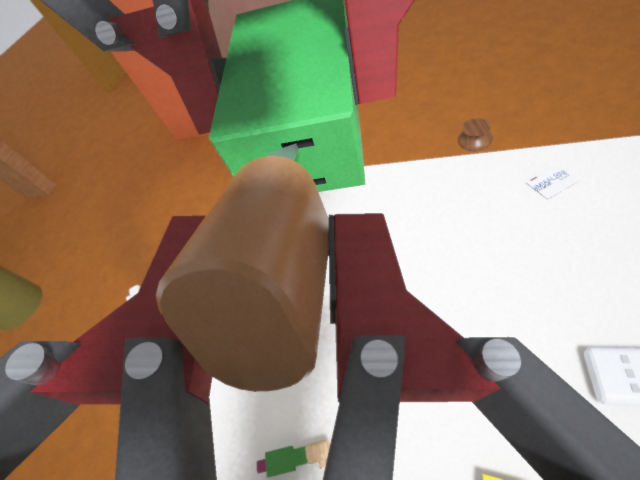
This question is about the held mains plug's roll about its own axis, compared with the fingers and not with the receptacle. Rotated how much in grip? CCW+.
+19°

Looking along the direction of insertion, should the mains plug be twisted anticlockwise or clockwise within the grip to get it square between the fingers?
clockwise

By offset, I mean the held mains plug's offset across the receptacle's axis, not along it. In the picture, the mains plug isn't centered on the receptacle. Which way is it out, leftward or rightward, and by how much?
Leftward, 2.1 mm

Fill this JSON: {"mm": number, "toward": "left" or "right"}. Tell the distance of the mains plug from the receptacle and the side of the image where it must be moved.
{"mm": 2.1, "toward": "right"}

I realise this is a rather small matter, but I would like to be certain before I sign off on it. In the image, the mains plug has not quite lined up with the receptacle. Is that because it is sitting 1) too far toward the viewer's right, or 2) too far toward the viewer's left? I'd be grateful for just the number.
2

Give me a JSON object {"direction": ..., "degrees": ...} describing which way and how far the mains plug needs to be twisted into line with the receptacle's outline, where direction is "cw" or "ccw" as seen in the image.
{"direction": "cw", "degrees": 8}

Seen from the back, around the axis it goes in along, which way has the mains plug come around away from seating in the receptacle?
Counterclockwise

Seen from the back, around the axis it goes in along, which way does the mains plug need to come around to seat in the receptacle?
Clockwise

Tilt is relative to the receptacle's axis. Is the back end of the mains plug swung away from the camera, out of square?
No

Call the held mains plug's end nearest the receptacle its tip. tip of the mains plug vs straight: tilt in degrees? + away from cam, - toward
+24°

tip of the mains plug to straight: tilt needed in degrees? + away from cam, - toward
-24°

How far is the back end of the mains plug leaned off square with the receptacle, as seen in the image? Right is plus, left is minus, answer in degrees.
-7°
